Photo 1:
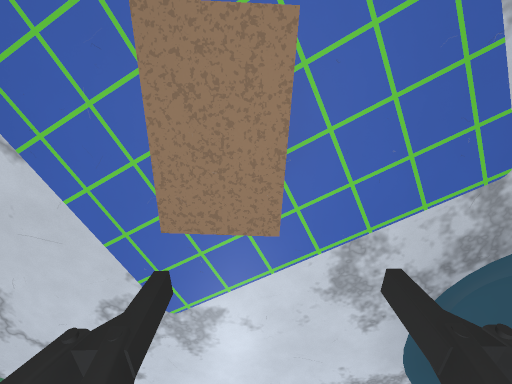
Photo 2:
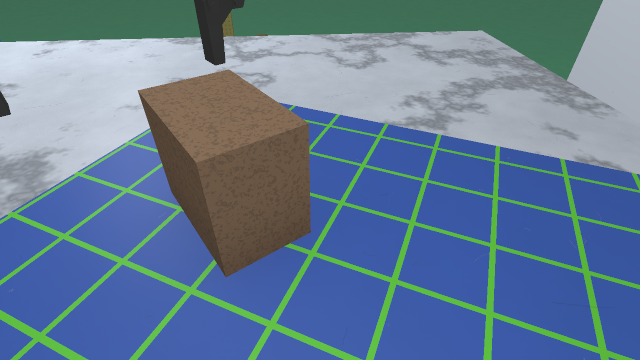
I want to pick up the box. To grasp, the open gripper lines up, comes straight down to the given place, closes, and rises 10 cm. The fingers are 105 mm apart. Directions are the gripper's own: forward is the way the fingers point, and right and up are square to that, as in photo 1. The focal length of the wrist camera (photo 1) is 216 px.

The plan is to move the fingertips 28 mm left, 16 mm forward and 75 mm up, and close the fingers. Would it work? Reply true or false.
true

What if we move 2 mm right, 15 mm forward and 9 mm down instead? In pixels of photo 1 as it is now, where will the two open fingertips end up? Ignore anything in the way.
(186, 274) and (368, 272)

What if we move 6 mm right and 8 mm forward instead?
(187, 271) and (386, 269)
